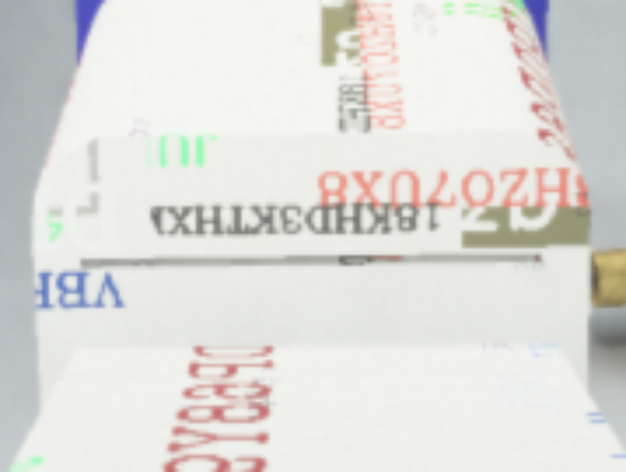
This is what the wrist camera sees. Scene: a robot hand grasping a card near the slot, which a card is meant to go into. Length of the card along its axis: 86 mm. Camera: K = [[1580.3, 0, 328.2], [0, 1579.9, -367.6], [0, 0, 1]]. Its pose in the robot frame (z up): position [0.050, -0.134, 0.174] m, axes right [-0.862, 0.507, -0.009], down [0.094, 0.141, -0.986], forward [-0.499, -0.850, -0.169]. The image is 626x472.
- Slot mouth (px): (311, 260)
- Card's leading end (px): (316, 348)
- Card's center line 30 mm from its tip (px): (320, 429)
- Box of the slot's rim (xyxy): [89, 252, 532, 268]
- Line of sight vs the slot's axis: 31°
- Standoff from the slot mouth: 8.7 mm
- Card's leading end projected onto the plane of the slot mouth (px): (316, 303)
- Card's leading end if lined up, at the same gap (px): (310, 303)

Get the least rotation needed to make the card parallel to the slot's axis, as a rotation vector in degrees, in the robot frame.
[-18, 10, -1]

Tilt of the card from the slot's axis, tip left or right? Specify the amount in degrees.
0°

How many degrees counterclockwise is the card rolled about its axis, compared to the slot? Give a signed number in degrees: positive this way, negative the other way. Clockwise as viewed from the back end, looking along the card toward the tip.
0

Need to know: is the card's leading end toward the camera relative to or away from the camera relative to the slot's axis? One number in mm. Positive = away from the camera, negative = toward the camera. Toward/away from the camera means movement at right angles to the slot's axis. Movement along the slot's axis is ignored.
5.6

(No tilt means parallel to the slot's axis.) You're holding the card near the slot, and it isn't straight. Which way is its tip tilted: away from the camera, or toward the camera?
away

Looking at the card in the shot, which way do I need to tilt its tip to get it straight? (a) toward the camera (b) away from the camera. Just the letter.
a

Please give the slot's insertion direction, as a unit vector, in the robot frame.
[-0.50, -0.87, 0.00]

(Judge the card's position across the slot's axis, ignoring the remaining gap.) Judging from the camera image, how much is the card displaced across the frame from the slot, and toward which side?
0.7 mm toward the right

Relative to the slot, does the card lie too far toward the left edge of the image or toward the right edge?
It lies too far toward the right edge.
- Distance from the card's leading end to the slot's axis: 5.6 mm
